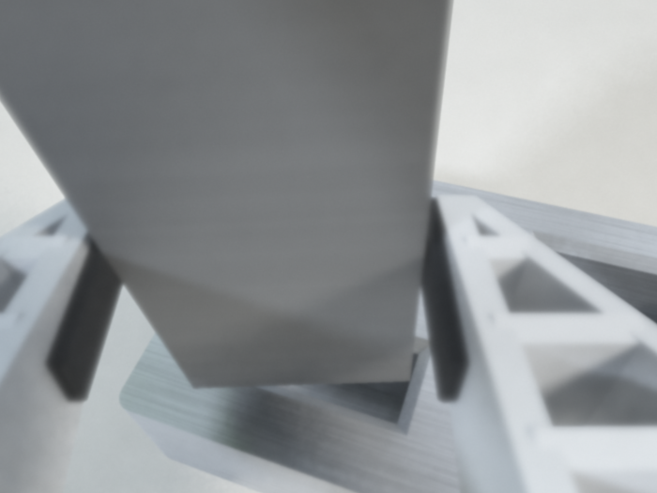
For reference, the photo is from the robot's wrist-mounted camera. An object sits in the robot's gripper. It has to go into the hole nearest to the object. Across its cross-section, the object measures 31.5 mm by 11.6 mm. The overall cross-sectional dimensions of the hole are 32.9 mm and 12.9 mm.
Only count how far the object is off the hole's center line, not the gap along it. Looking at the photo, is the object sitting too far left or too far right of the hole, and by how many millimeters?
Too far left, 1.7 mm

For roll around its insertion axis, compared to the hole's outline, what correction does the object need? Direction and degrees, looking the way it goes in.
Clockwise 20°

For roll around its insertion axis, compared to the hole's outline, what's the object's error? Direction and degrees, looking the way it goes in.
Counterclockwise 20°

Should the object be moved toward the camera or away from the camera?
away from the camera

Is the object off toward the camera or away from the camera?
toward the camera
